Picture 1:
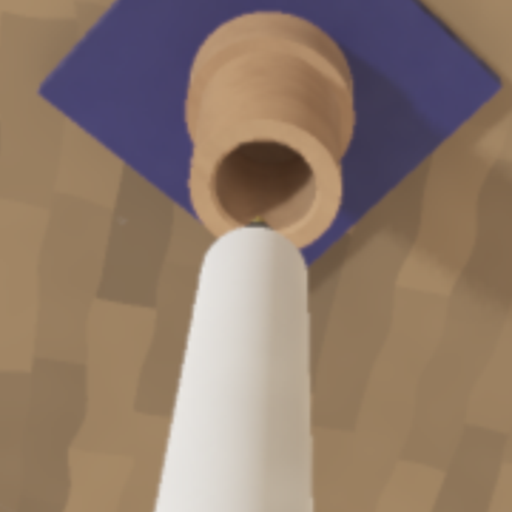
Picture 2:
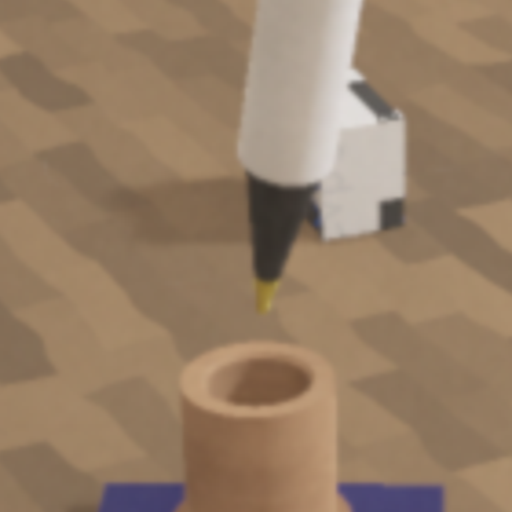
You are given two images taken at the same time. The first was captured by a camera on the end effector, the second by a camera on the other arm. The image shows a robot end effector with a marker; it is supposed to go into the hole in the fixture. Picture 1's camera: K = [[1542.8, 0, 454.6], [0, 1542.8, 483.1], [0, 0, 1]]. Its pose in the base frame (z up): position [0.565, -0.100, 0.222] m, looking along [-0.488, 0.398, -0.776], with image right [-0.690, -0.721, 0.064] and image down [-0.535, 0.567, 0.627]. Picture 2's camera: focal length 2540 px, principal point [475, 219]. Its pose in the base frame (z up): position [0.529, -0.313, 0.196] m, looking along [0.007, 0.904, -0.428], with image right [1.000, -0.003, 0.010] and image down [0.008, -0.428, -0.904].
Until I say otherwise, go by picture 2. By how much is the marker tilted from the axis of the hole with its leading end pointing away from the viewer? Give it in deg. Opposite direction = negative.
12.1
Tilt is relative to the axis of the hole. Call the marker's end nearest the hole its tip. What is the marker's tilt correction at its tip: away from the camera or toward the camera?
The tip needs 12.1° toward the camera.
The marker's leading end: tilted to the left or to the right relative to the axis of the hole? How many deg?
8.1° left
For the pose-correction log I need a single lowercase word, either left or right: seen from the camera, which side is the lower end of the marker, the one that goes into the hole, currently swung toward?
left
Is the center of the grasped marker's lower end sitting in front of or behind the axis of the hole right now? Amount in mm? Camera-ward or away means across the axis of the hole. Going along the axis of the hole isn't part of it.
0 mm
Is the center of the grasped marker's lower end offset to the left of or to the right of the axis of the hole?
right
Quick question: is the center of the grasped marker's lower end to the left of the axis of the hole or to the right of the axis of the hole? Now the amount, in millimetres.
1 mm right
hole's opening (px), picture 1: [265, 188]
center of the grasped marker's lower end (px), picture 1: [259, 221]
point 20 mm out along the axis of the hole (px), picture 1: [260, 265]
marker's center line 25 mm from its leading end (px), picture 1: [254, 277]
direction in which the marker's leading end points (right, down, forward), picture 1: [-0.09, -0.41, 0.91]
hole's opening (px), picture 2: [257, 378]
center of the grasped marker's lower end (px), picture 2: [261, 312]
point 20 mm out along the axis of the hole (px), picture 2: [253, 241]
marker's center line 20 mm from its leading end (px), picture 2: [280, 188]
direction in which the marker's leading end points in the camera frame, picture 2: [-0.17, 0.79, 0.59]
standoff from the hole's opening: 10 mm
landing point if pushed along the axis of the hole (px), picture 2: [263, 379]
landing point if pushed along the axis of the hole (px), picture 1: [261, 184]
